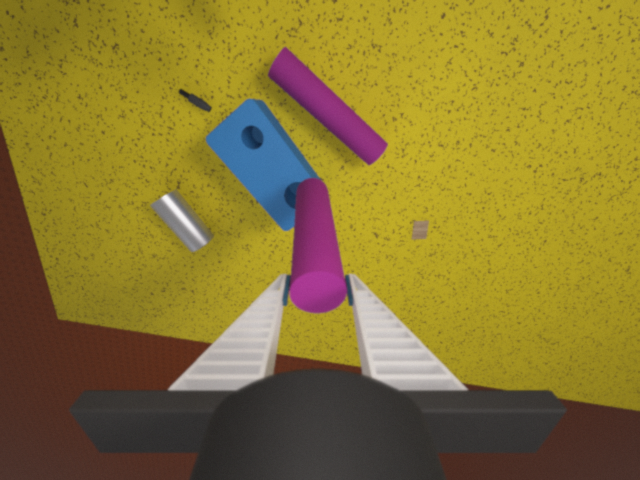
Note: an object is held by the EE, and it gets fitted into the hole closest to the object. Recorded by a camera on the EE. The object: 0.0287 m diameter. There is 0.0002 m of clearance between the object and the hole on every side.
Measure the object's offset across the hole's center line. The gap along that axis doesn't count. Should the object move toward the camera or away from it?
away
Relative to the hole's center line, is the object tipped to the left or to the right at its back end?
Right
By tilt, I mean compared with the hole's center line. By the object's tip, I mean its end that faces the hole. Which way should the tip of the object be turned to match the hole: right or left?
Right
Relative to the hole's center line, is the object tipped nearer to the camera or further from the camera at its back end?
Further
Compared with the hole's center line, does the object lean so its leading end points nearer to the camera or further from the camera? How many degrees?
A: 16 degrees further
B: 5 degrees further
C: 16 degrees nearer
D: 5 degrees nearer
D
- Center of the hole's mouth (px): (298, 196)
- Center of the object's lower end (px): (312, 193)
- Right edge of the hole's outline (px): (312, 198)
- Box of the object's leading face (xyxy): [296, 177, 328, 207]
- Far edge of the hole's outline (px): (296, 209)
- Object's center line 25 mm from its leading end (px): (313, 204)
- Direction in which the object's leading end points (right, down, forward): [-0.04, -0.55, 0.84]
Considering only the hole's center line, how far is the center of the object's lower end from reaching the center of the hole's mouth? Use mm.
Hard to tell at this size: about 11 to 39 mm. A closer look would help.
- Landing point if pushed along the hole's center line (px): (312, 186)
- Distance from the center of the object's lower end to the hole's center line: 17.4 mm
